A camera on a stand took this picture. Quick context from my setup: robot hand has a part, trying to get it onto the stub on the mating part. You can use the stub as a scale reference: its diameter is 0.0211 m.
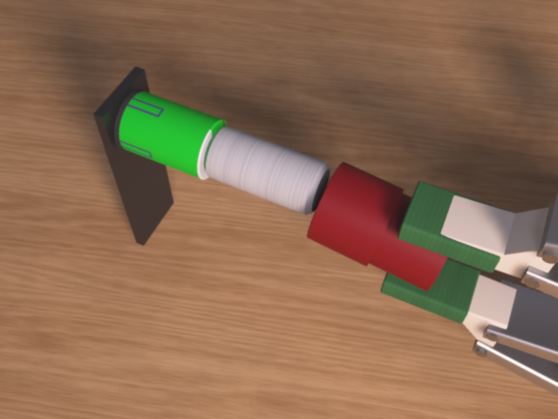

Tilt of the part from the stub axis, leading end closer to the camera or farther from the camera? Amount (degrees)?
4 degrees closer

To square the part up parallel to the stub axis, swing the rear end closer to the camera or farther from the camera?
Closer

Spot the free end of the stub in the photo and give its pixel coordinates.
(320, 190)

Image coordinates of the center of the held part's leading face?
(325, 199)

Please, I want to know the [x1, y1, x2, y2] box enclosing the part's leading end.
[306, 161, 343, 237]

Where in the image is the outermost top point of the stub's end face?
(329, 169)

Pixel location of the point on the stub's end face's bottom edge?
(312, 211)

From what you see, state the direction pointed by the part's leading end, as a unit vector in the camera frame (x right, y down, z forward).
[-0.89, -0.43, 0.16]

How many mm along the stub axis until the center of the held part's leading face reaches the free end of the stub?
2.6 mm

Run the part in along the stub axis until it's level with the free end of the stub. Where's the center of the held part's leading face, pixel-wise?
(318, 197)
